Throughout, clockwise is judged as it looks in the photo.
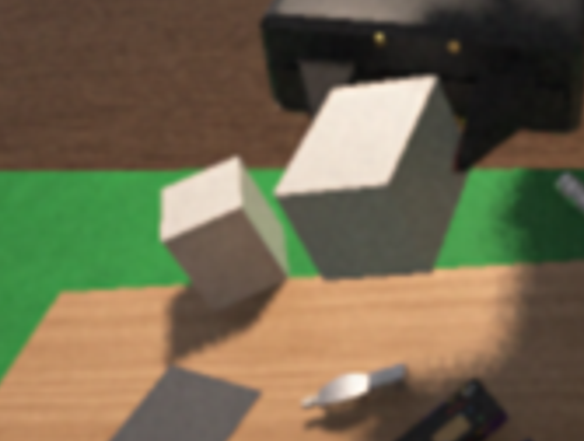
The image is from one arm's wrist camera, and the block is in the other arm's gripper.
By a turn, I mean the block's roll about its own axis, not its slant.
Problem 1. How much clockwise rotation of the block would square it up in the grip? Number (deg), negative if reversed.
17
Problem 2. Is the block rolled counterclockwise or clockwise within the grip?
Counterclockwise
